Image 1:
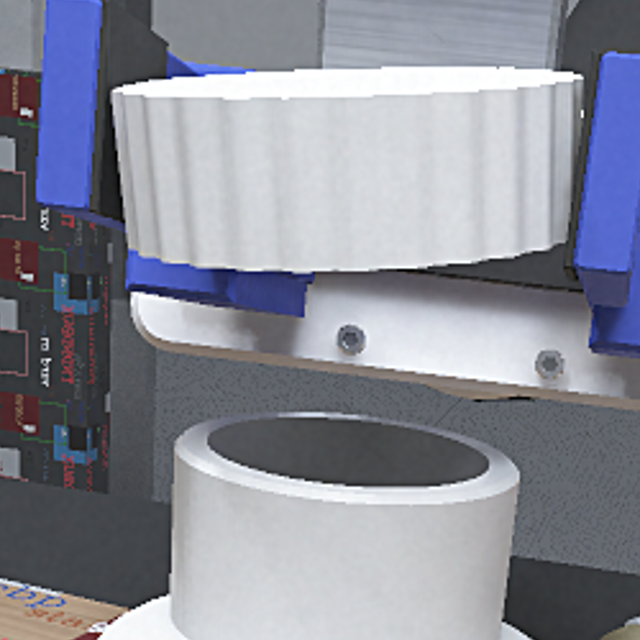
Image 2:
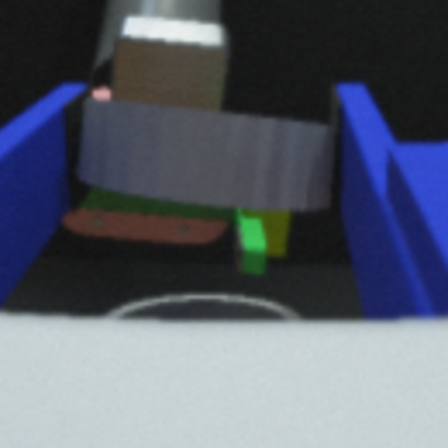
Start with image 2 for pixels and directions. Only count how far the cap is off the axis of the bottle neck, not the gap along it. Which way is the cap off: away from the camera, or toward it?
away
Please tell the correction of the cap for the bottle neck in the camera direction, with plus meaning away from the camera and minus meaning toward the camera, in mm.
-5 mm
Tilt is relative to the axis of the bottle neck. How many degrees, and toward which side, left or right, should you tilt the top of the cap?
7 degrees, left
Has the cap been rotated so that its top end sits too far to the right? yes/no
yes
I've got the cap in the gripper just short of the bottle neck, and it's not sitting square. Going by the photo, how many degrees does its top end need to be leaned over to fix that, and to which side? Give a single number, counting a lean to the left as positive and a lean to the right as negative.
7°
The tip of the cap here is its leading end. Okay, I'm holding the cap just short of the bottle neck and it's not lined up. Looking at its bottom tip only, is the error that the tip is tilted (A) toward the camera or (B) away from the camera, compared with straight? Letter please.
A
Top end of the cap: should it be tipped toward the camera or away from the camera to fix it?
toward
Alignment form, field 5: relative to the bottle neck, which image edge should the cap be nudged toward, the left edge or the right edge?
Left edge
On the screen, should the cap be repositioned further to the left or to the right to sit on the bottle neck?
It should be repositioned further to the left.
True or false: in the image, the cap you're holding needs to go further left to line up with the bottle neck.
True
